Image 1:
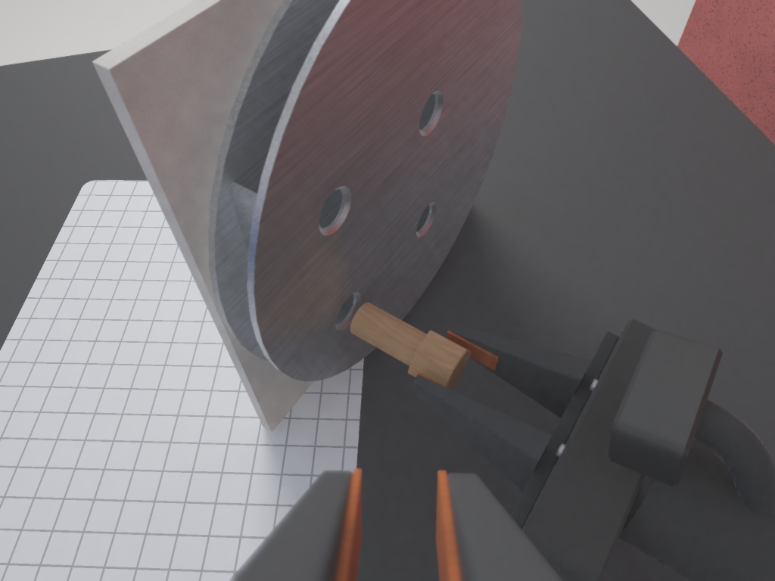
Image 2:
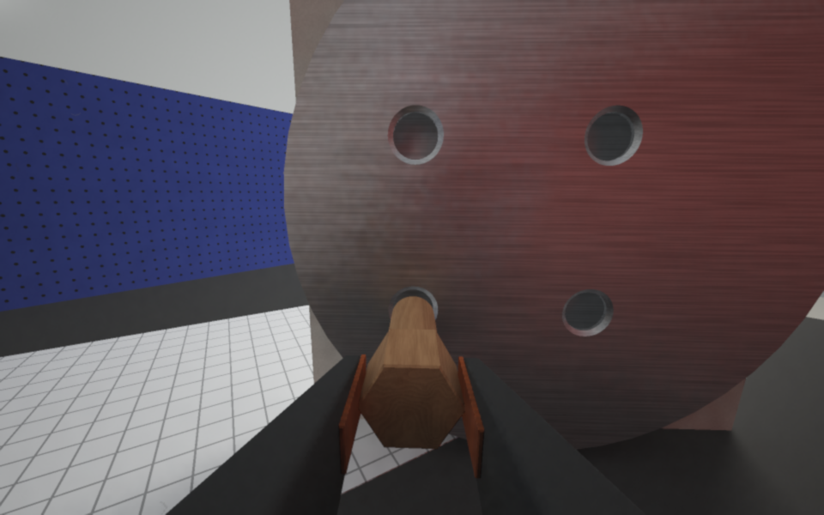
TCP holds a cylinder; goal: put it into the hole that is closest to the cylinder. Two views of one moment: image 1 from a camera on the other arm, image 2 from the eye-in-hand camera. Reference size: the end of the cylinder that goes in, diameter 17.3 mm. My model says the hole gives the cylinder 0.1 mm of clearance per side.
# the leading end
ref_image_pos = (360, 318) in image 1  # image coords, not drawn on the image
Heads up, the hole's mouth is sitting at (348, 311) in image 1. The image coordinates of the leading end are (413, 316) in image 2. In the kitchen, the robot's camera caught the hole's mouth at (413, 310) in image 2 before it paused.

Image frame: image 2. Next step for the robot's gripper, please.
It's lined up and straight, so push it straight in.

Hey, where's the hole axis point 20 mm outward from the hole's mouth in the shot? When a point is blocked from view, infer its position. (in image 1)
(381, 329)

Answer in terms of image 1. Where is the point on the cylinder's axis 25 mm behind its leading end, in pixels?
(402, 341)

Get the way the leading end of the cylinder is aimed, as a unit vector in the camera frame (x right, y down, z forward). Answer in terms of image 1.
[-0.83, -0.44, 0.35]

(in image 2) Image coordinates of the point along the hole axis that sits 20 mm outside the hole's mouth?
(412, 330)

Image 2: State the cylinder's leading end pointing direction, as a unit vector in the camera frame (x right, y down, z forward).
[0.03, -0.22, 0.98]

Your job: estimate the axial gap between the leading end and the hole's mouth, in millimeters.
7.3 mm

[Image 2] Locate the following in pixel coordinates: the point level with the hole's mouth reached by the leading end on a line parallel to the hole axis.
(413, 309)

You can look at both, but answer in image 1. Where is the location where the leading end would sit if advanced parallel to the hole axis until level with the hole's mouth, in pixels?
(348, 311)

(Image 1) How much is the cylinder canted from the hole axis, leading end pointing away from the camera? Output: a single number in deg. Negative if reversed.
0
